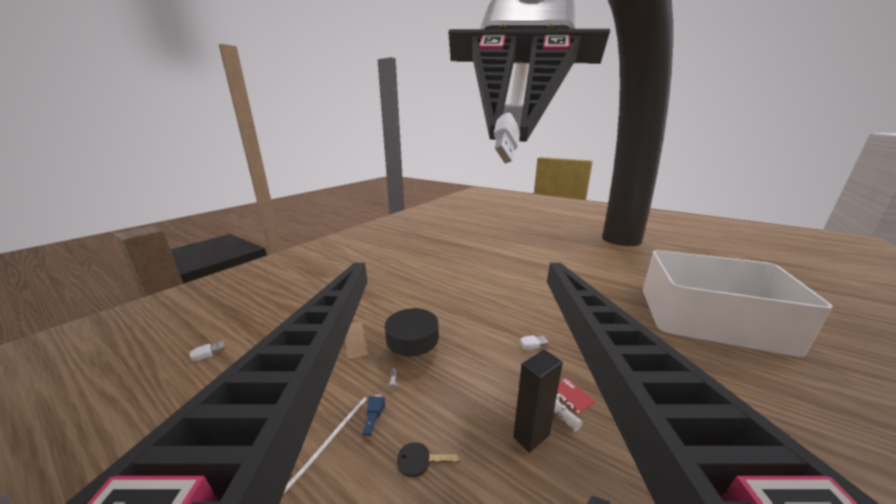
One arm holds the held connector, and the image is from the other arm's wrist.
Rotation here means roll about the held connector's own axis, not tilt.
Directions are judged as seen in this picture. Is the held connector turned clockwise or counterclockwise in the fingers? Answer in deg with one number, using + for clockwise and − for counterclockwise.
-31.7
